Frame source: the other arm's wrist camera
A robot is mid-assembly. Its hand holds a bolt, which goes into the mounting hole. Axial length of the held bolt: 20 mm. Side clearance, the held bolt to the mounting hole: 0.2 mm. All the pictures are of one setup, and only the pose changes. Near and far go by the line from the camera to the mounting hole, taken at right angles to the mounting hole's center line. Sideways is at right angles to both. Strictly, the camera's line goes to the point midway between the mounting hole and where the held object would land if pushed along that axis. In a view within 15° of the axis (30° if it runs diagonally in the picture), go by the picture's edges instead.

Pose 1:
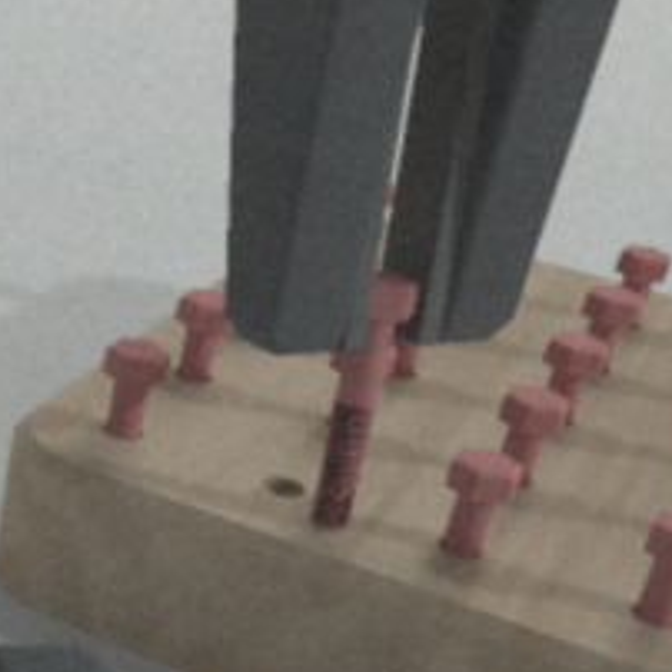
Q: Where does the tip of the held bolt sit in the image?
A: (328, 522)
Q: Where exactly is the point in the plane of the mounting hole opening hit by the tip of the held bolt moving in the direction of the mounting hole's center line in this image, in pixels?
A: (328, 525)
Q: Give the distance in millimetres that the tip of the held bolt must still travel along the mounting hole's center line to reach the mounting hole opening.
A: 0.2 mm

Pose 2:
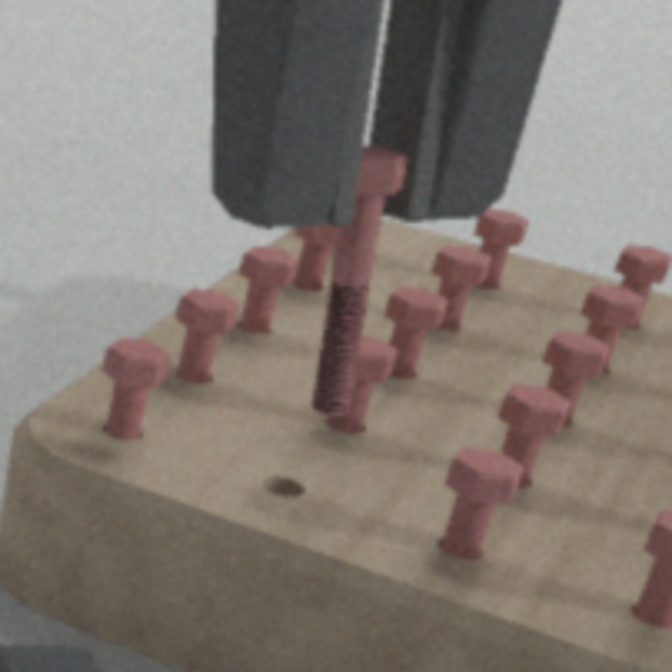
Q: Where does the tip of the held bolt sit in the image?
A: (330, 409)
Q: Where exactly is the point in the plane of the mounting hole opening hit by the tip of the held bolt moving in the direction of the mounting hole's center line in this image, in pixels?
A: (305, 504)
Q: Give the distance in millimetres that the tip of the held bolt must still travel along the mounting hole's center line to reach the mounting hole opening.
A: 8.4 mm

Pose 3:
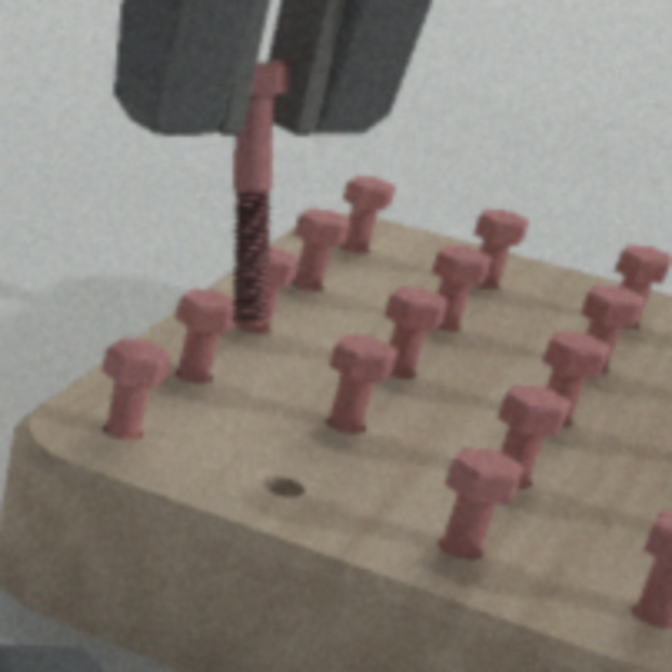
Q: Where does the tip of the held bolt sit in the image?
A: (250, 321)
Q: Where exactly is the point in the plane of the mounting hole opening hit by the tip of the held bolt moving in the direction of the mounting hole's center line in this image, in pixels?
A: (219, 458)
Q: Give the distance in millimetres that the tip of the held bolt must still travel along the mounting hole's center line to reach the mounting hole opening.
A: 12.2 mm
